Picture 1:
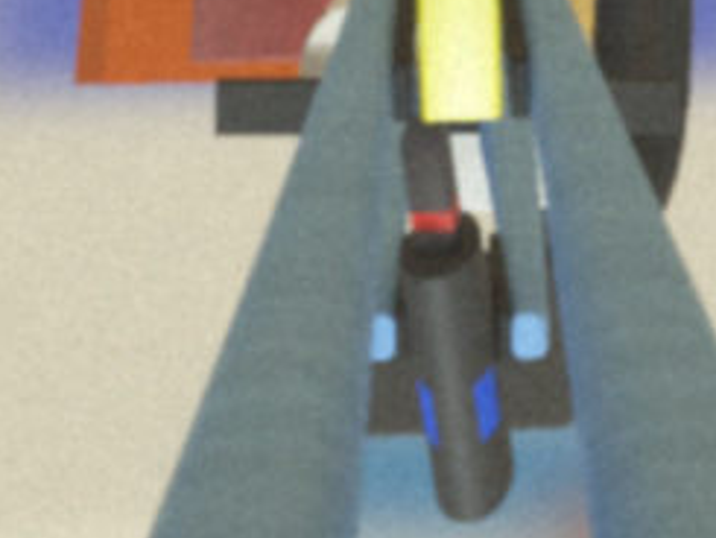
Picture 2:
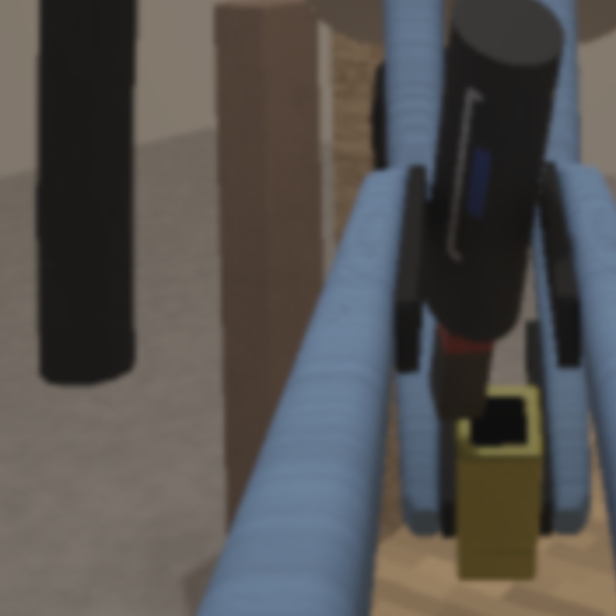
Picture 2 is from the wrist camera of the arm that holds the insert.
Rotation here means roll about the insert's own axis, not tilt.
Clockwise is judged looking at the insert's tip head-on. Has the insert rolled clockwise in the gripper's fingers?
yes

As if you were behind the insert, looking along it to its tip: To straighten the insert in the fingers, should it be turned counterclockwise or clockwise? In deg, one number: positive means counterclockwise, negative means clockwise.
-12.4

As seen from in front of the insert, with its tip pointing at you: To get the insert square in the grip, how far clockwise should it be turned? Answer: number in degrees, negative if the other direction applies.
-12.4

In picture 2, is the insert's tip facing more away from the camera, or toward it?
away
